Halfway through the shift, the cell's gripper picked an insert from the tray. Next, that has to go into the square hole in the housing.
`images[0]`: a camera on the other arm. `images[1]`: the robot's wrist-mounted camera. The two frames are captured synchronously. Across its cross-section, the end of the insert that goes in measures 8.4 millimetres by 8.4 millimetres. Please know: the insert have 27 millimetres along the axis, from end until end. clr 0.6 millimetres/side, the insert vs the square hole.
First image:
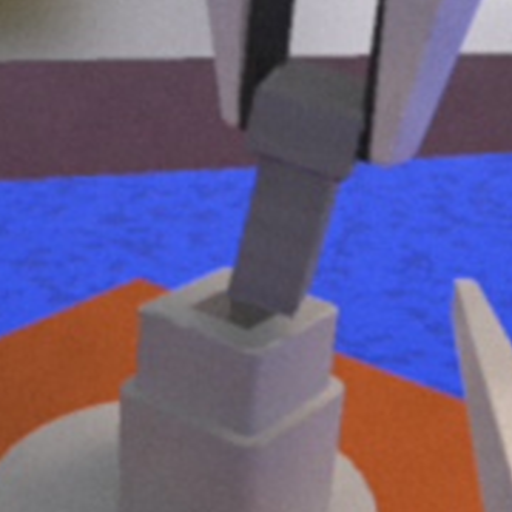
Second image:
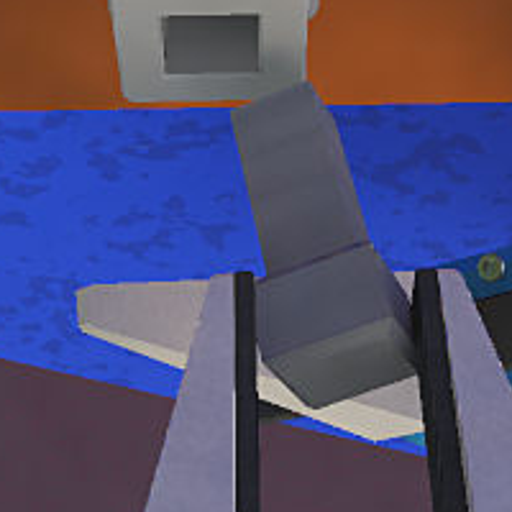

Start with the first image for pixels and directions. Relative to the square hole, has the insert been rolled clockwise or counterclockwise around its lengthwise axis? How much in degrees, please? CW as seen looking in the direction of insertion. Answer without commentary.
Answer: counterclockwise, 20°
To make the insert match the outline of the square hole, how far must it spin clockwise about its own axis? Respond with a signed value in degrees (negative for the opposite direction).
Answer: 20
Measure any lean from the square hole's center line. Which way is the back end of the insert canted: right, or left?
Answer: It's canted right.
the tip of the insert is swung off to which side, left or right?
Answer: left
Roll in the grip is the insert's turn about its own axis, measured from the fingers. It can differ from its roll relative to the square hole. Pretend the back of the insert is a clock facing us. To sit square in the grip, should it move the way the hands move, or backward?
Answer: It should move the way the hands move, 20°.
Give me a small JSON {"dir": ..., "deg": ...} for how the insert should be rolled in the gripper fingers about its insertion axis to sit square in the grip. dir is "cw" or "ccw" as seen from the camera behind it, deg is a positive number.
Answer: {"dir": "cw", "deg": 20}
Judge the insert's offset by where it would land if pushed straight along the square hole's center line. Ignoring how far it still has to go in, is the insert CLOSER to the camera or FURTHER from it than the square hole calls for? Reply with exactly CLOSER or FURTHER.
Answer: CLOSER
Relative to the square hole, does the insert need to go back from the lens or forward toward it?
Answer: Back from the lens, 7.5 mm.
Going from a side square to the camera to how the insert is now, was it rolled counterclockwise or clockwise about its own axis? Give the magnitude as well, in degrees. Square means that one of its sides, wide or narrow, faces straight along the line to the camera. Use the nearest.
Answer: clockwise, 8°
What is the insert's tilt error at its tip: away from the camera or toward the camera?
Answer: The tip is off by 6° away from the camera.
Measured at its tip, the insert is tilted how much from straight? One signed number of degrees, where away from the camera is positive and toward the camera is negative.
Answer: +6°
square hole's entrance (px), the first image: (239, 305)
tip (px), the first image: (268, 291)
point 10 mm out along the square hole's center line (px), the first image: (245, 232)
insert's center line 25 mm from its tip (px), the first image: (318, 100)
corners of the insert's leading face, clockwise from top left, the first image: (245, 266), (309, 288), (293, 318), (225, 295)
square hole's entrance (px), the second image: (211, 47)
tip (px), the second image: (283, 116)
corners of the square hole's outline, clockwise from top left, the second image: (160, 18), (258, 16), (259, 75), (165, 76)
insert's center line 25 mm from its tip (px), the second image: (344, 349)
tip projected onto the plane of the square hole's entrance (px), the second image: (281, 71)
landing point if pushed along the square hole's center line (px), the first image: (265, 332)
